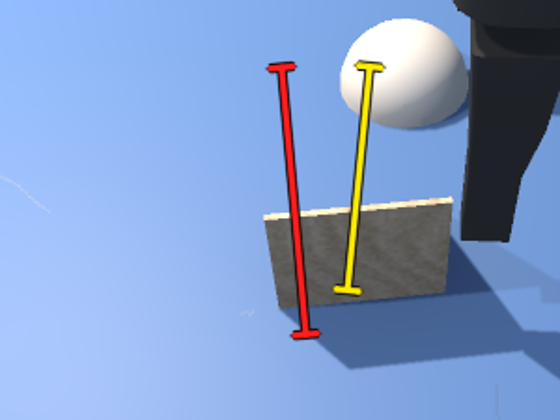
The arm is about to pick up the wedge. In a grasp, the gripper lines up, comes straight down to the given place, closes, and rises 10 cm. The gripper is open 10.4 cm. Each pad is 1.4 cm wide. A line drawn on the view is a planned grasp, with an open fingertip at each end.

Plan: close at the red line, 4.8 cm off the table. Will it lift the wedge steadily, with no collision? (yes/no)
no
